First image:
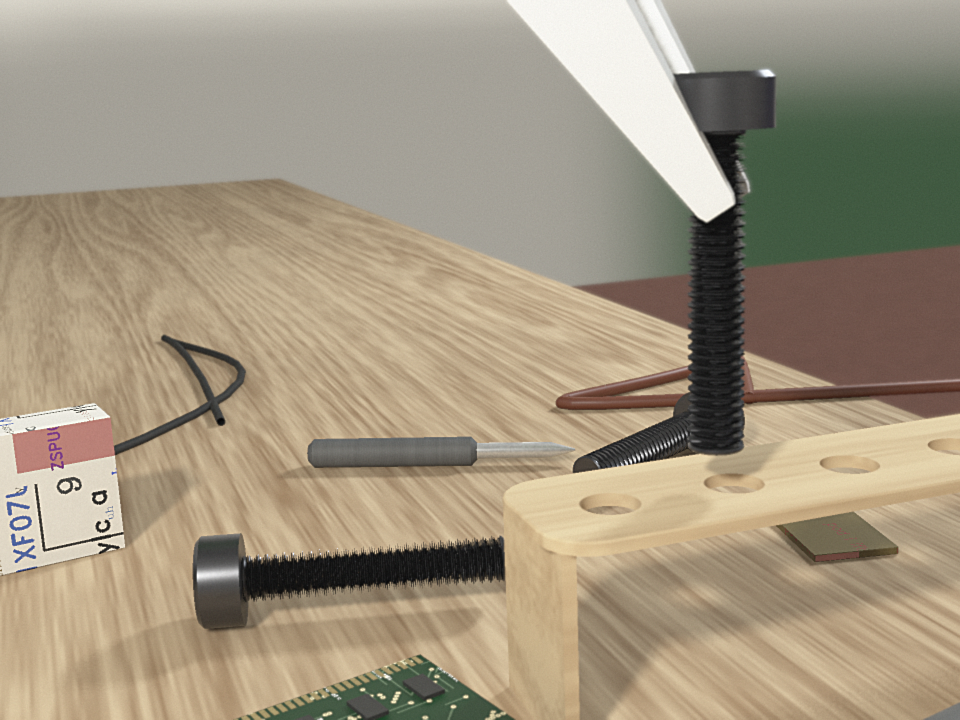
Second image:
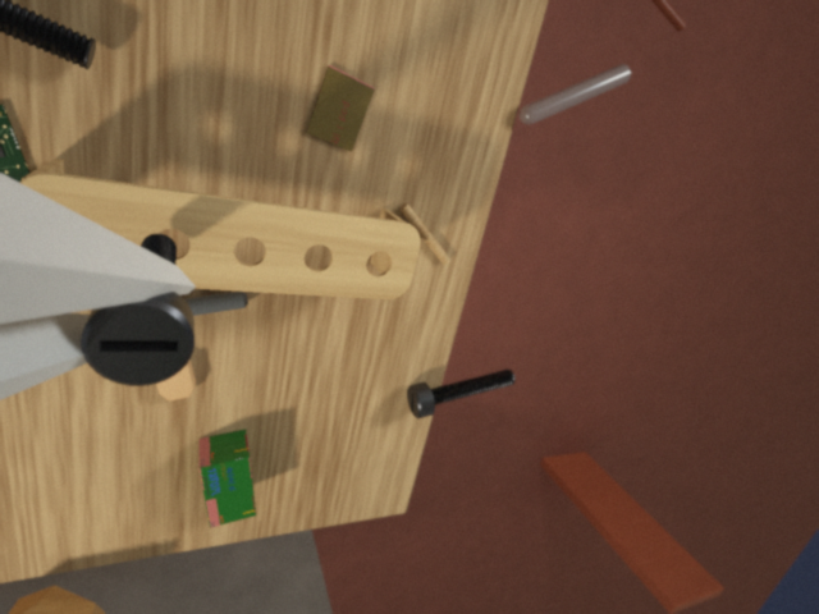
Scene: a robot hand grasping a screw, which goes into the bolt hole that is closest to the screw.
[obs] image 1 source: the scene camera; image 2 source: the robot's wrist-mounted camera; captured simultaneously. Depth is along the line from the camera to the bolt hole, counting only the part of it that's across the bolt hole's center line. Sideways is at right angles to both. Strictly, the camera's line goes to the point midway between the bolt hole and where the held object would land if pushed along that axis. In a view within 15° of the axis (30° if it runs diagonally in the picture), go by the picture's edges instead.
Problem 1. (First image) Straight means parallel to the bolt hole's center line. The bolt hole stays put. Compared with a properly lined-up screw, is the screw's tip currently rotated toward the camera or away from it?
The tip is rotated 2° toward the camera.
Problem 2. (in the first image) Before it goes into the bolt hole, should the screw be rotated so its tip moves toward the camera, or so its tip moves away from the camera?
It should be rotated so its tip moves away from the camera.
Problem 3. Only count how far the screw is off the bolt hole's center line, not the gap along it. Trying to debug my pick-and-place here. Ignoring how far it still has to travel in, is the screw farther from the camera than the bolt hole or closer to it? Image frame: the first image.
Closer
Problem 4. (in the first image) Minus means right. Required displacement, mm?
-4 mm
